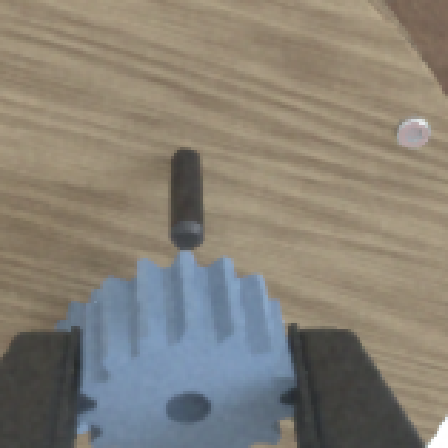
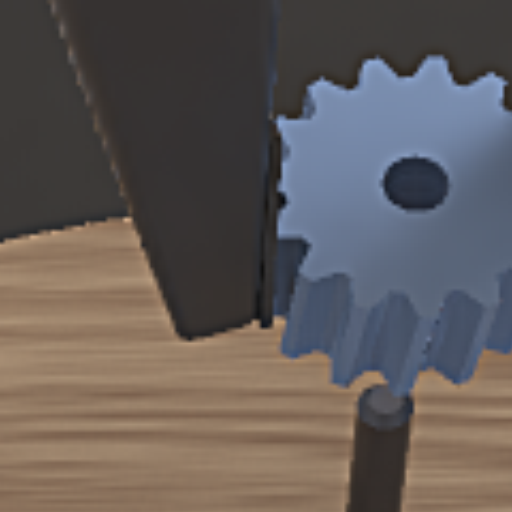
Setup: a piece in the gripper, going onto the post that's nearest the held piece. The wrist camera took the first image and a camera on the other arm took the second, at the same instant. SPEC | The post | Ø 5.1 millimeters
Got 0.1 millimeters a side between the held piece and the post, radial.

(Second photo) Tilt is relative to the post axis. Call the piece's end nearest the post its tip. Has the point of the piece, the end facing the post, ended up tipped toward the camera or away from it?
Away from it
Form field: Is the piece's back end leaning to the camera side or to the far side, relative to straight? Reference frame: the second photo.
The back end leans 5° to the camera side.
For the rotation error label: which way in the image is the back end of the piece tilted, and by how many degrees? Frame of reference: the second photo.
Right, 6°
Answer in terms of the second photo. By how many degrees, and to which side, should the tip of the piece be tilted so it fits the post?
6° to the right
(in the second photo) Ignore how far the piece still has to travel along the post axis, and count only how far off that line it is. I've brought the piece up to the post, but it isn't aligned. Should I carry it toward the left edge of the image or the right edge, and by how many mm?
The right edge, 0.8 mm
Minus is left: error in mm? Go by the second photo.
-0.8 mm
